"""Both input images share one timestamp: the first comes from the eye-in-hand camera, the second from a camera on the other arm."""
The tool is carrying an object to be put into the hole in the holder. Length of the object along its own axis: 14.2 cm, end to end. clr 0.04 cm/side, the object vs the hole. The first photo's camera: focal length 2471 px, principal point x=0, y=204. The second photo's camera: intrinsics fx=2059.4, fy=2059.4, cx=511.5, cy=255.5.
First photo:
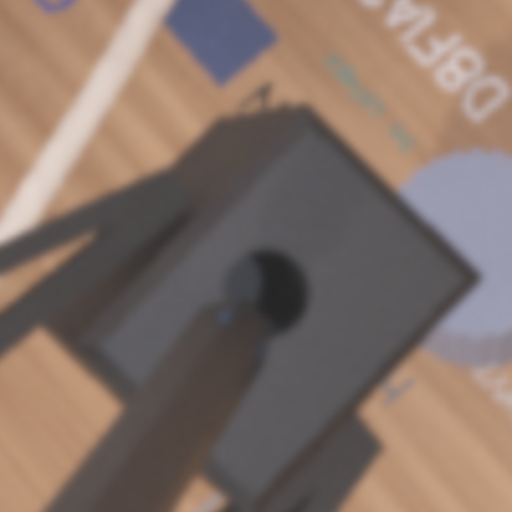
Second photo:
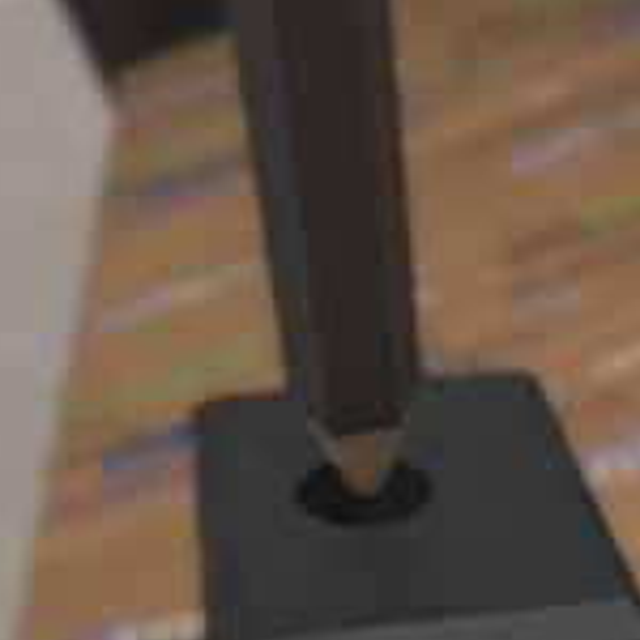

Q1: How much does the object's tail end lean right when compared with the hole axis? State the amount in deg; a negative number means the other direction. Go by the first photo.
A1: -18
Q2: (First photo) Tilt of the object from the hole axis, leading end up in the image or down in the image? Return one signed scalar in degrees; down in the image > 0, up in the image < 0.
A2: -9
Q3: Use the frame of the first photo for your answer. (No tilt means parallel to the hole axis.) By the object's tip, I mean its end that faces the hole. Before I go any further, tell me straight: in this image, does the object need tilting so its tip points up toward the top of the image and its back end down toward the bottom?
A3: No
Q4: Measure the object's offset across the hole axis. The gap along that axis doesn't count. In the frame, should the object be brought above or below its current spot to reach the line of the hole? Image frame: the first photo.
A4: Above
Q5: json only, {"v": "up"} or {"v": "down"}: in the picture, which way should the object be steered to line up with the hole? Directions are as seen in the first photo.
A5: {"v": "up"}
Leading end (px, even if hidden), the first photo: x=249, y=311
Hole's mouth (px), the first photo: x=265, y=293
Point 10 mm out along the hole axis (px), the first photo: x=284, y=298
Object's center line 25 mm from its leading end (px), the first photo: x=209, y=370
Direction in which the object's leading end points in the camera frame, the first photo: [0.24, -0.17, 0.95]
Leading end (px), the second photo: x=370, y=506
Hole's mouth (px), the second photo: x=363, y=491
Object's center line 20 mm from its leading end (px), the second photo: x=343, y=284
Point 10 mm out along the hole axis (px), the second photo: x=360, y=353
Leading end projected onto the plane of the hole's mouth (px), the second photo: x=370, y=510
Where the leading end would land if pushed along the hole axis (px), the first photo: x=249, y=311
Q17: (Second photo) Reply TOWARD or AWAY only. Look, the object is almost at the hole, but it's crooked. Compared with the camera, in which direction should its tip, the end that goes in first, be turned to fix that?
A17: TOWARD
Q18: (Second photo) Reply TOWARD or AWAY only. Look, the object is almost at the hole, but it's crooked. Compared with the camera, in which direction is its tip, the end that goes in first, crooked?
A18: AWAY
